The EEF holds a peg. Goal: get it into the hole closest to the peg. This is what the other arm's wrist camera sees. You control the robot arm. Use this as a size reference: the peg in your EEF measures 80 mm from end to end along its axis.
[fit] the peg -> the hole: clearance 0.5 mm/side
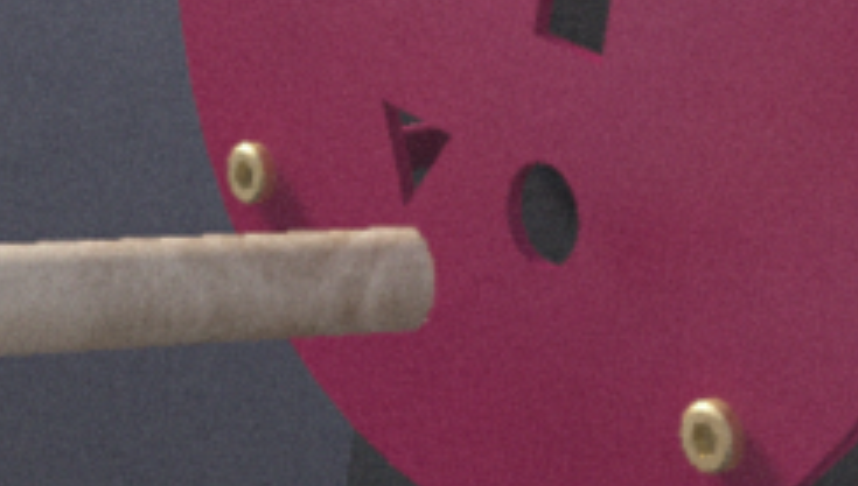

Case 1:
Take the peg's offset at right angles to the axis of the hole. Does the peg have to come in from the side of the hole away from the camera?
Yes
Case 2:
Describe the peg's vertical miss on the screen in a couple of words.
Too far down
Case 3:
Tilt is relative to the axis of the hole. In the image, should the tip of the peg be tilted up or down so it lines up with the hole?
up
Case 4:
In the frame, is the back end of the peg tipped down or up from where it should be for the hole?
up
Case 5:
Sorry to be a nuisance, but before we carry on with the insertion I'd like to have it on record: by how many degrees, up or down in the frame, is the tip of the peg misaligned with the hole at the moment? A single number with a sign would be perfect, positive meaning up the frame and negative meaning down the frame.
-8.1°
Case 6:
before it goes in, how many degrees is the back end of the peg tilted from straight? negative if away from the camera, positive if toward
-17.1°
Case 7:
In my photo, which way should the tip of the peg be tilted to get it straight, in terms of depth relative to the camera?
Away from the camera
